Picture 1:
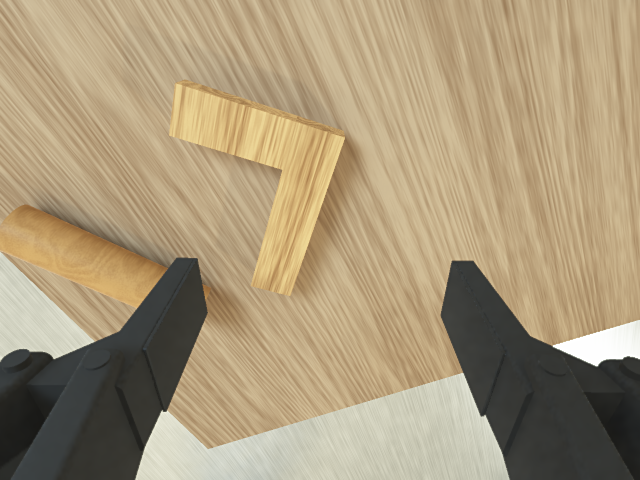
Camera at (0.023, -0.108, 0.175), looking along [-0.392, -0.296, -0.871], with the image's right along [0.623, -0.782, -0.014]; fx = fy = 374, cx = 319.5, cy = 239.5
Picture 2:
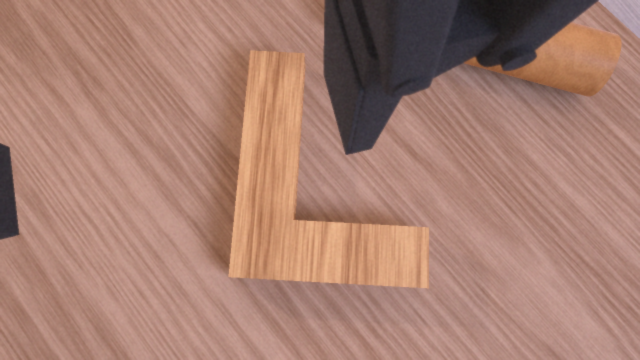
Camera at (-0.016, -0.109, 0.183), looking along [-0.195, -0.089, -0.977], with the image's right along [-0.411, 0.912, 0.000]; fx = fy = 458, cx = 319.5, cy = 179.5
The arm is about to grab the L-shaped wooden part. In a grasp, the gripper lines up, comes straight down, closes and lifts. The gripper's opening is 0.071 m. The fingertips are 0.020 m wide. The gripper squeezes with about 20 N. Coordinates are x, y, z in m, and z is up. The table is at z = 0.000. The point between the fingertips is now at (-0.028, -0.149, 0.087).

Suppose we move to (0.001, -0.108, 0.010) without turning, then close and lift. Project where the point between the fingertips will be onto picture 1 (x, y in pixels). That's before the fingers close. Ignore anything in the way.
(293, 78)

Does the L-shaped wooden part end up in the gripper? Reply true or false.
false
